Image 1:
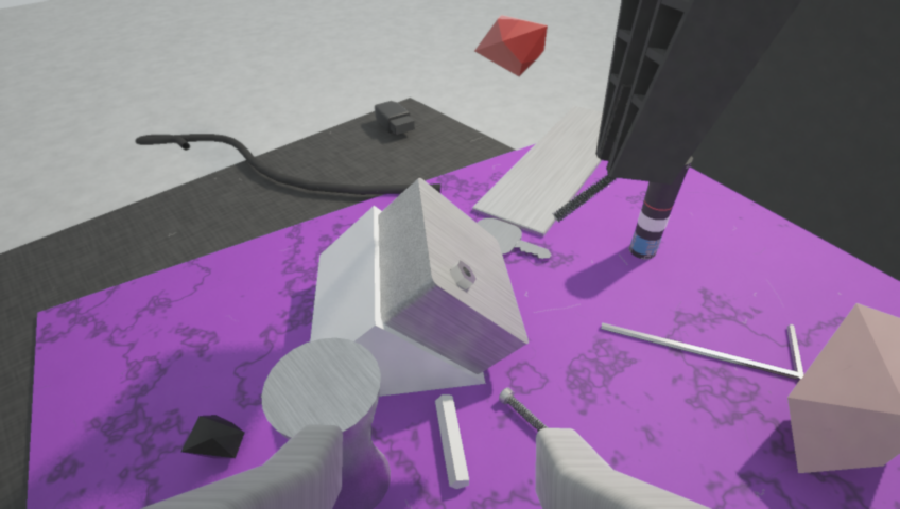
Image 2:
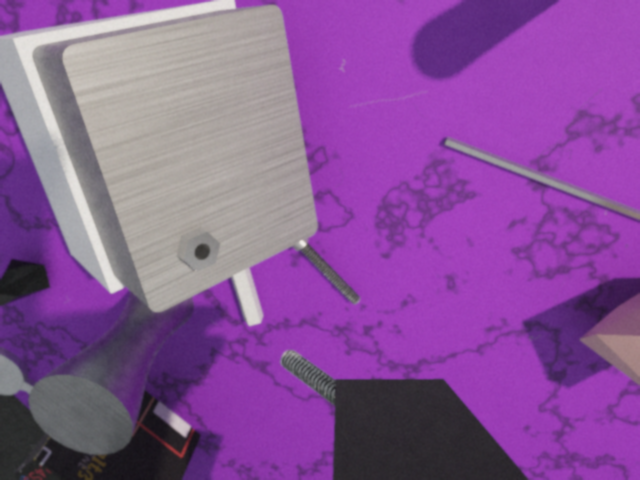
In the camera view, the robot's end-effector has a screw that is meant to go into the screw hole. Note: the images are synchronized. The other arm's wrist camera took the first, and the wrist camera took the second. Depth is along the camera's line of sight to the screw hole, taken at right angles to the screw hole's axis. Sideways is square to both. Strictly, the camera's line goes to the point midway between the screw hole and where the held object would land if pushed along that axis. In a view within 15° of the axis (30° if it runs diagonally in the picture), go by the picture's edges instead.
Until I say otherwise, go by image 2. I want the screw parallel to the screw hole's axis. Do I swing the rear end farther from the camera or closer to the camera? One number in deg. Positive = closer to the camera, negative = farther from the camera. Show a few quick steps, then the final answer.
If it were straight, the screw would be seen about 46° from end-on
It's seen about 46° from end-on
Its rear end leans 46 - 46 = 0°
Final answer: 0

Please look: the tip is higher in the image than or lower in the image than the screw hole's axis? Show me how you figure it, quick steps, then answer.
Tip at (287, 358), screw hole at (202, 251)
Gap along the axis ≈ 39.3 mm
Pushed straight in, it lands at (197, 292)
Its miss has a component of 36.7 px down in the image
Scale that way ≈ 4.01 px/mm
Offset = 36.7 / 4.01 = 9.2 mm
Final answer: Lower

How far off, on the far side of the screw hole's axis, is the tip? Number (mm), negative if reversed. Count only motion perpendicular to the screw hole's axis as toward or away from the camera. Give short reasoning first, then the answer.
Image 2: tip at (287, 358), screw hole at (202, 251)
Image 1: tip at (555, 218), screw hole at (467, 271)
Let g be the gap along the axis, d the offset away from image 2's camera, and s the offset downward in image 2
s ≈ 9.2 mm
In image 2 it looks 25.7 mm out along the axis: 0.54 g + 0.84 d - 0.05 s = 25.7
In image 1 it looks 32.3 mm out along the axis: 0.92 g - 0.1 d - 0.37 s = 32.3
Solving: g = 39.4 mm, d = 5.8 mm
Final answer: +5.8
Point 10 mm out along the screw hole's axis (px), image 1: (487, 256)
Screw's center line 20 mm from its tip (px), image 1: (610, 177)
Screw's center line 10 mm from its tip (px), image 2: (318, 380)
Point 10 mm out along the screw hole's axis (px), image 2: (222, 263)
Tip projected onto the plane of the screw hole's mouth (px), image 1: (463, 286)
